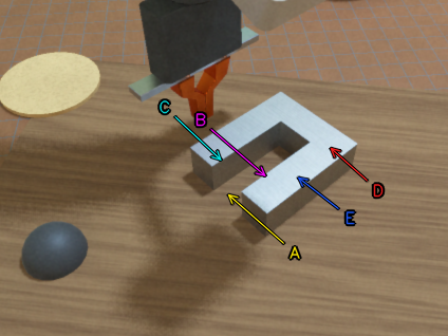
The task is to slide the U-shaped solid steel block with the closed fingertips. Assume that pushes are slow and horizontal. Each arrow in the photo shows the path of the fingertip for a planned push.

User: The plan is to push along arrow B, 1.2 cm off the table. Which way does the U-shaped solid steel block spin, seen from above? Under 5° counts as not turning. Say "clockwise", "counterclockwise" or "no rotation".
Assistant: counterclockwise
